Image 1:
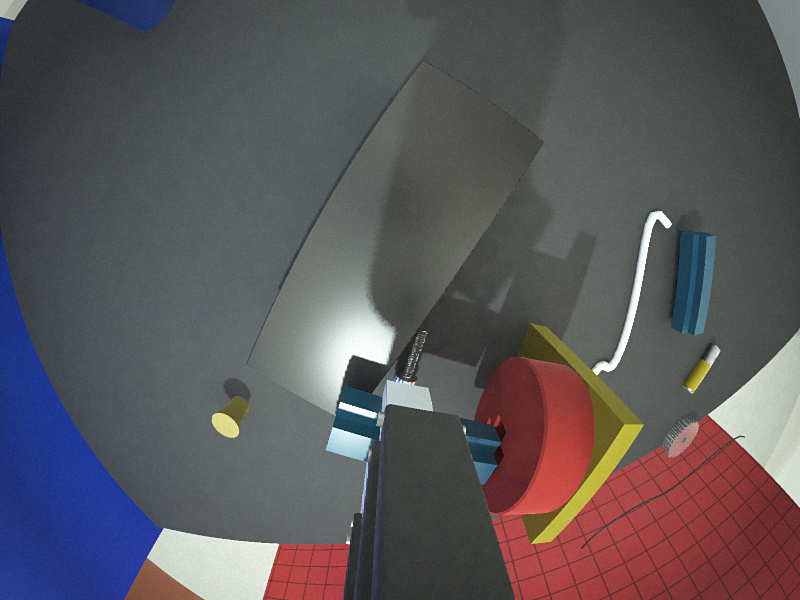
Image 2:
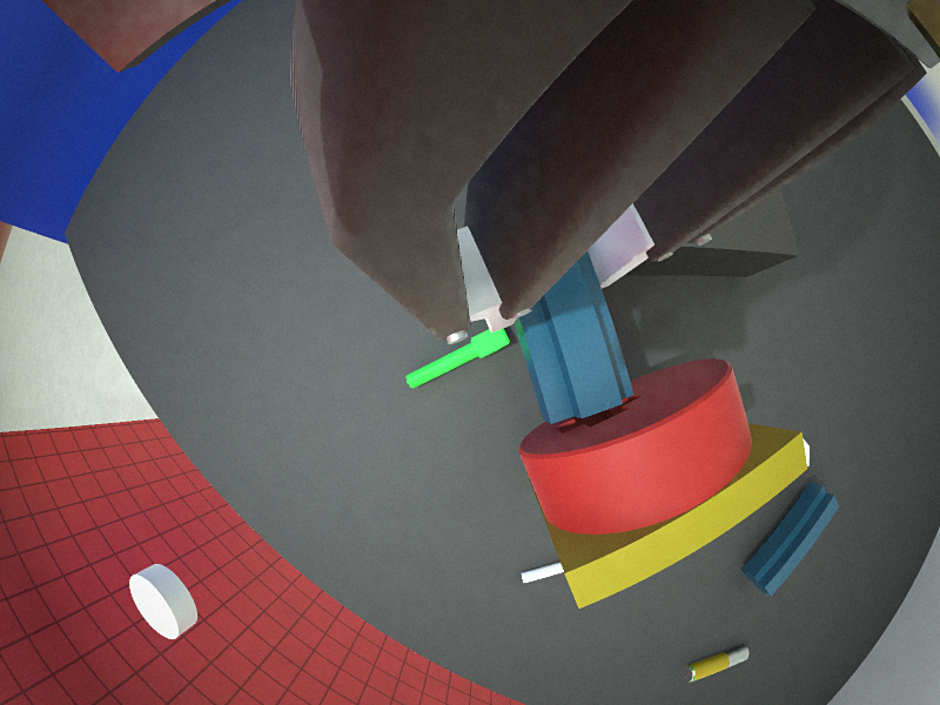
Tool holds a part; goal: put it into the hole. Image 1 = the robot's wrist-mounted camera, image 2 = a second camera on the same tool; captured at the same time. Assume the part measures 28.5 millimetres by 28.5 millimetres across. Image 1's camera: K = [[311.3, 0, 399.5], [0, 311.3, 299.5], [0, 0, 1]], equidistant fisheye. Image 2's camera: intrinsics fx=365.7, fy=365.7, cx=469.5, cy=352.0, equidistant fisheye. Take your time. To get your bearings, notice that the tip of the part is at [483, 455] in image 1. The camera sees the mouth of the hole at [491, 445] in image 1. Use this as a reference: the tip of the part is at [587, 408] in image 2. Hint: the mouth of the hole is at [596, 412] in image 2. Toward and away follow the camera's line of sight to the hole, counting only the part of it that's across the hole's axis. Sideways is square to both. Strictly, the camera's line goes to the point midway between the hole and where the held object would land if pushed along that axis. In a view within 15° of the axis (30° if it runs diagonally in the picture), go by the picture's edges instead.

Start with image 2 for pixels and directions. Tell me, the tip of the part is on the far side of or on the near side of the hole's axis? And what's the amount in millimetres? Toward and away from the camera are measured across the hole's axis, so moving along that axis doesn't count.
near side, 5 mm
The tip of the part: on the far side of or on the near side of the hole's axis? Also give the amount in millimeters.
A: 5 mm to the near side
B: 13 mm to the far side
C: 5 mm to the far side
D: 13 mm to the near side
A
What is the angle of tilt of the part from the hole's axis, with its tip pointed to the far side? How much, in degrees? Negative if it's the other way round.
-2
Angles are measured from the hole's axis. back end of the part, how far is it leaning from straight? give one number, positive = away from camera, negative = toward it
+2°
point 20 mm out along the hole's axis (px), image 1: [453, 441]
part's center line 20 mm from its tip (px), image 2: [570, 348]
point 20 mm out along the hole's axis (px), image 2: [575, 358]
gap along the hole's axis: 4 mm
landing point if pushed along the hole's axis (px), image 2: [591, 418]
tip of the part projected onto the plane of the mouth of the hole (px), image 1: [490, 455]
